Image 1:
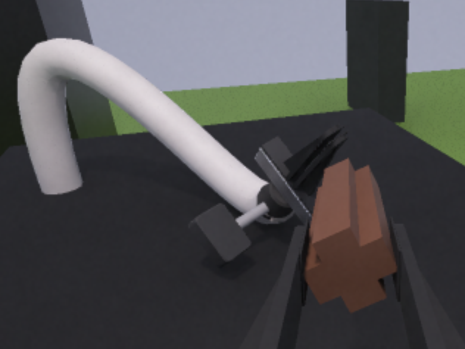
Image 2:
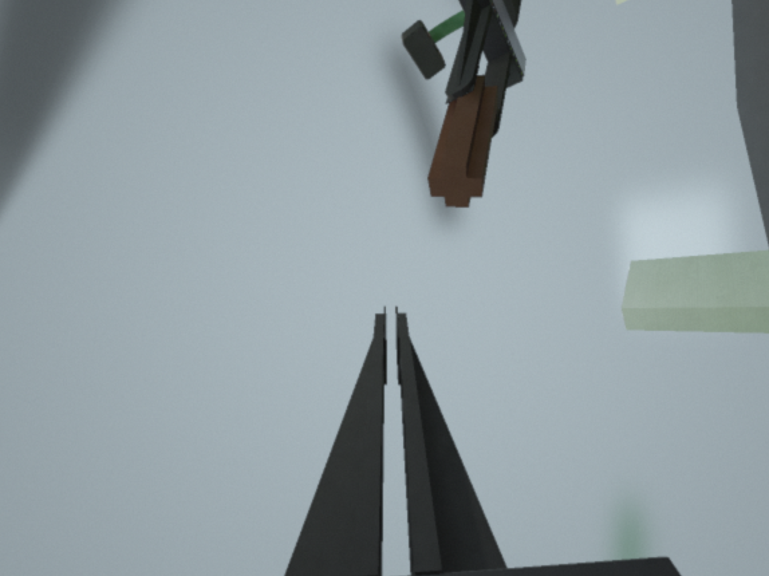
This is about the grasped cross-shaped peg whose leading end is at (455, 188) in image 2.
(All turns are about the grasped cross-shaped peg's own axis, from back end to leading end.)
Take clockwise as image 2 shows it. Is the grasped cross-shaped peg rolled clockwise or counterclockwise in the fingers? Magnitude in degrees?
24 degrees clockwise
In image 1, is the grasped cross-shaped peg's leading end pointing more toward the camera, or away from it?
Away
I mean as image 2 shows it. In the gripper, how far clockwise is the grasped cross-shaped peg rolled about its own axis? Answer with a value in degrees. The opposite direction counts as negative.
24
